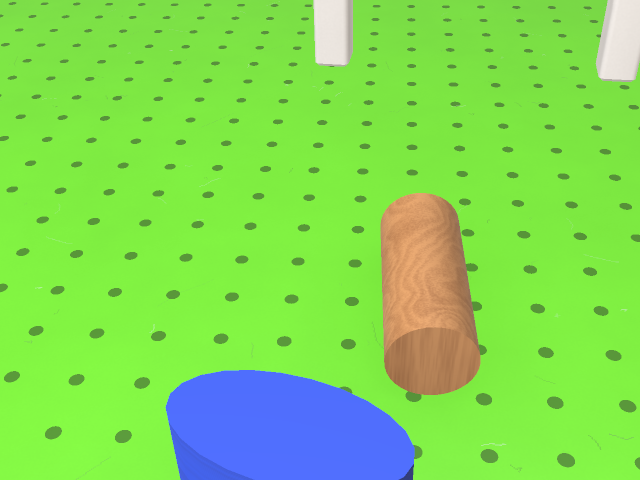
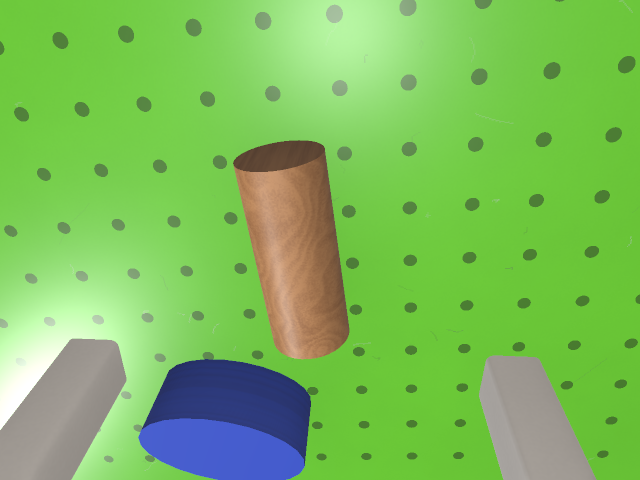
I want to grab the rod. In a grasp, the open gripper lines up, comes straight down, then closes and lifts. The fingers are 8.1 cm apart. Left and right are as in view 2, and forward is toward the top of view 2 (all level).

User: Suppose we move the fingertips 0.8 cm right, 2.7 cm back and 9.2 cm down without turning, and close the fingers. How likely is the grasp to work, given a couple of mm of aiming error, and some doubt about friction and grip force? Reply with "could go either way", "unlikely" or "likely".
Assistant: likely

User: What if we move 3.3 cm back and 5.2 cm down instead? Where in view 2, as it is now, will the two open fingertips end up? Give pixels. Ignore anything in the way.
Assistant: (201, 329) and (433, 338)

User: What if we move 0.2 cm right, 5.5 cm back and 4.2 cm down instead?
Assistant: (205, 397) and (434, 407)

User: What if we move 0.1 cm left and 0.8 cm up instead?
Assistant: (103, 384) and (482, 401)
